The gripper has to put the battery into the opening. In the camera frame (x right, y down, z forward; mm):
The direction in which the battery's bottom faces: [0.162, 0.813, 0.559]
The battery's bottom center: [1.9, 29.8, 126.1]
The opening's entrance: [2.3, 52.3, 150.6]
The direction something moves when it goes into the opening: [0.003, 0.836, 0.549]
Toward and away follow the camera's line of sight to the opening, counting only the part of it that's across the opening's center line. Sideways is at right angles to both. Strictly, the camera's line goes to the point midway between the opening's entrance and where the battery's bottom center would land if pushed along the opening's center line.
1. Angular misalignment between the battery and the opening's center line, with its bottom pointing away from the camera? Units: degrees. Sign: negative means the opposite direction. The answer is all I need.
1

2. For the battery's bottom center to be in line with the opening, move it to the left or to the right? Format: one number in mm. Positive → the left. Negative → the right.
0

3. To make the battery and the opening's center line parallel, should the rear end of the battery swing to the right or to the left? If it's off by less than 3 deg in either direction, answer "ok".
right

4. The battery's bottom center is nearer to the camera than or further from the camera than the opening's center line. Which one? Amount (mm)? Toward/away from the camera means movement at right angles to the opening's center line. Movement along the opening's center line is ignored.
nearer, 8 mm
